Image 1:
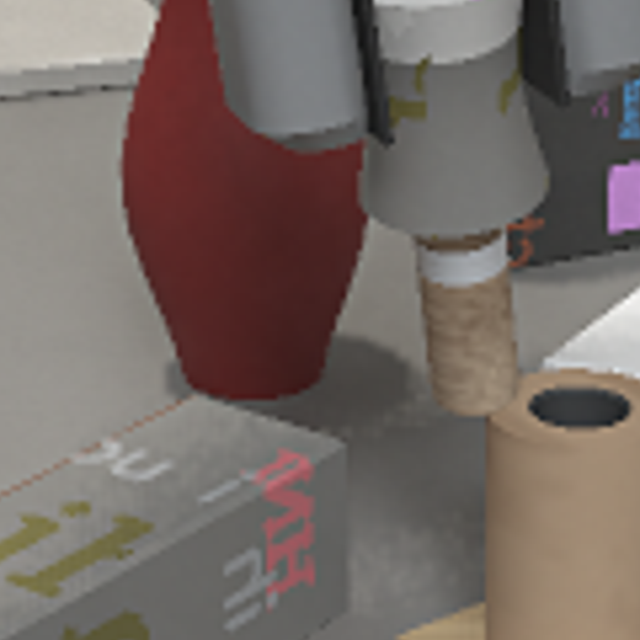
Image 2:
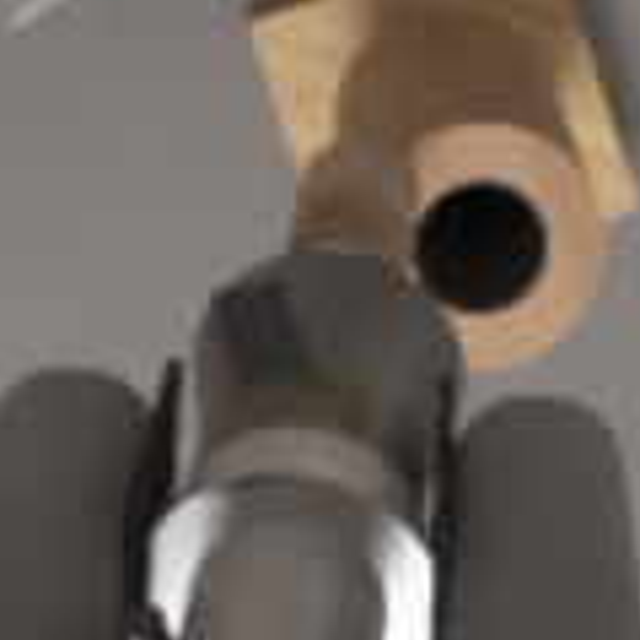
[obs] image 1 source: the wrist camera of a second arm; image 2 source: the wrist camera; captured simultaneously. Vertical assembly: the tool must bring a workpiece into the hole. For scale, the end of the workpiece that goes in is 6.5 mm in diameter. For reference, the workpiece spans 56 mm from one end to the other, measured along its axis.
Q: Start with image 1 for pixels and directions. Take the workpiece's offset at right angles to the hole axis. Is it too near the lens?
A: No

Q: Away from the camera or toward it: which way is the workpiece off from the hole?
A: away

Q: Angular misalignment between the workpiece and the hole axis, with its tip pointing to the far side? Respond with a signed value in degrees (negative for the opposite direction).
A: 11

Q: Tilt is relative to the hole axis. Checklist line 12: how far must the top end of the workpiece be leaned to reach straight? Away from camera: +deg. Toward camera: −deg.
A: 11°
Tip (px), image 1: (476, 391)
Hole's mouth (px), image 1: (580, 407)
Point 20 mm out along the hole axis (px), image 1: (585, 148)
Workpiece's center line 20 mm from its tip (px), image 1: (450, 155)
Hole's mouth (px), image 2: (480, 247)
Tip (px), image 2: (360, 189)
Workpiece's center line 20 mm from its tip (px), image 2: (322, 405)
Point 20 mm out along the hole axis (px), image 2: (525, 417)
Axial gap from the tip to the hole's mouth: 0.7 mm
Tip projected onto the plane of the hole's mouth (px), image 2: (359, 183)
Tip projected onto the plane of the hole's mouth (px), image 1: (476, 400)
